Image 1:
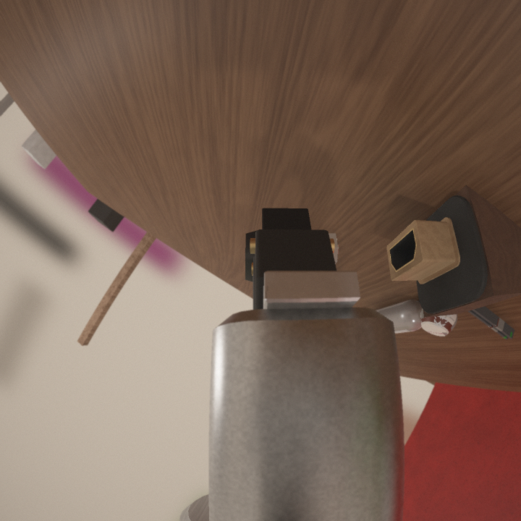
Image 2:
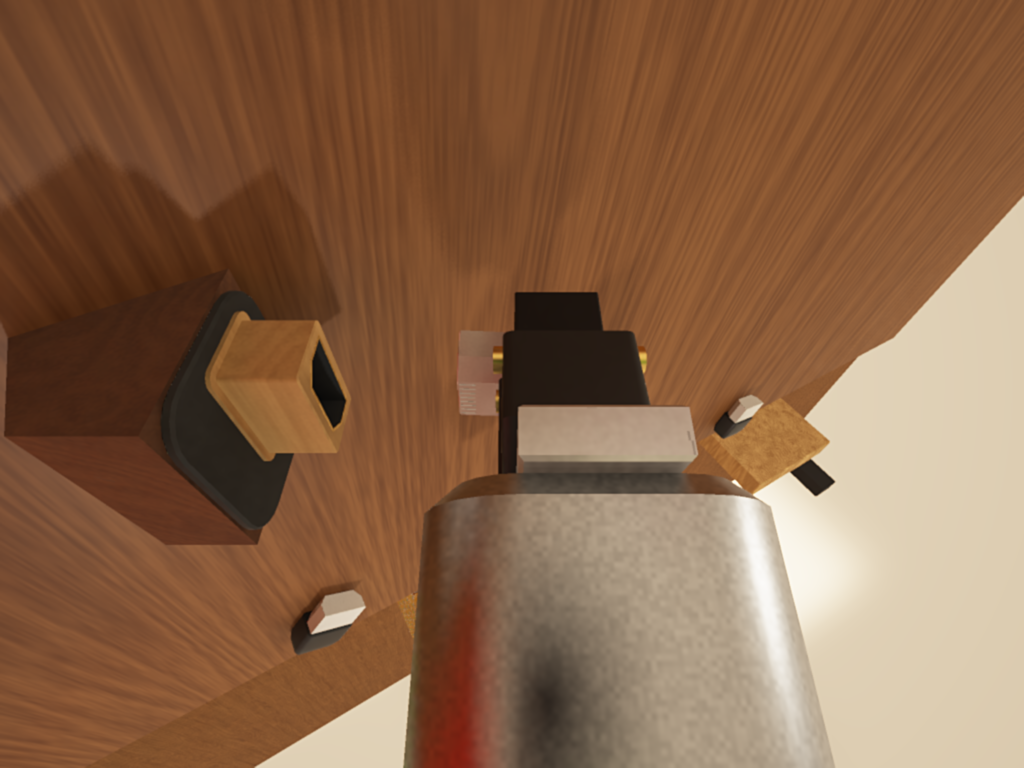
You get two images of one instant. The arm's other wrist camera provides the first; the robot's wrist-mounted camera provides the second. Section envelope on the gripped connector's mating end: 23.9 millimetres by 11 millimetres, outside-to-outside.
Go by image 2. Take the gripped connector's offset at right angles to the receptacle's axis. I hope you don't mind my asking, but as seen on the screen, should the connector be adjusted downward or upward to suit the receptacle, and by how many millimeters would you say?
Downward, 3 mm

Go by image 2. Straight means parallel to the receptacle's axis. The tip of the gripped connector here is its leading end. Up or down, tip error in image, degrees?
Up 2°

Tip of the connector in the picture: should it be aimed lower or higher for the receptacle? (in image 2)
lower

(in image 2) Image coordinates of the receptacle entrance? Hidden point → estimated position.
(328, 390)

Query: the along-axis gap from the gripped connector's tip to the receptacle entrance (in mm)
33

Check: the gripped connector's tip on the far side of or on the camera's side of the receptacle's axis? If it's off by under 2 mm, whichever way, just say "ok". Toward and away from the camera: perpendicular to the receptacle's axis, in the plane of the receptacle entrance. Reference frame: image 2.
camera's side

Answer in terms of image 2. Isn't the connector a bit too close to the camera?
Yes

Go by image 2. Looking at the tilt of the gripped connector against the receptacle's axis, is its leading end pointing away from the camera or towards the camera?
towards

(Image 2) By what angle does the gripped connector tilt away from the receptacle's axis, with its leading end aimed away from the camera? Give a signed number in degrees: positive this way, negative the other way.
-2

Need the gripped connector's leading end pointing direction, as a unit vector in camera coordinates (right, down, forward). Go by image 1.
[1.00, 0.01, 0.05]

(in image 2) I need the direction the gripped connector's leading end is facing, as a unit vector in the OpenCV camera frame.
[-1.00, -0.04, -0.04]

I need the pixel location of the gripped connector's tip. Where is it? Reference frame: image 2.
(459, 378)

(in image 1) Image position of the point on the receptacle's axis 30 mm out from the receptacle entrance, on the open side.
(340, 252)

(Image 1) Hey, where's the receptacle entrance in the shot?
(402, 252)

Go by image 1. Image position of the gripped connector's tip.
(330, 259)

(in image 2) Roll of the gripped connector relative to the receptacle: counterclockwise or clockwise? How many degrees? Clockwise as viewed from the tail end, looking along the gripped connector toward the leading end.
10 degrees counterclockwise

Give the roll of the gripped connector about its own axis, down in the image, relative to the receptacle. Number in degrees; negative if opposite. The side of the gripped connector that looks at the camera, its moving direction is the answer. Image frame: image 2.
10

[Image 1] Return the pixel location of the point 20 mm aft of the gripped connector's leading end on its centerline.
(285, 258)

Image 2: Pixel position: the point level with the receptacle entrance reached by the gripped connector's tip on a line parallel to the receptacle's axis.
(320, 378)

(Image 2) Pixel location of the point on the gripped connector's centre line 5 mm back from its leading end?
(481, 379)

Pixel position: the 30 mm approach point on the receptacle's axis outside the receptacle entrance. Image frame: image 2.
(450, 390)

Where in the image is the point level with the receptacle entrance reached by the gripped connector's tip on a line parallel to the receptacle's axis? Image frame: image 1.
(397, 259)

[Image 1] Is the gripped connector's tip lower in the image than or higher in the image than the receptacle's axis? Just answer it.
lower

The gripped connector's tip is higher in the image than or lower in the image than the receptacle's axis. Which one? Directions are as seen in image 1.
lower
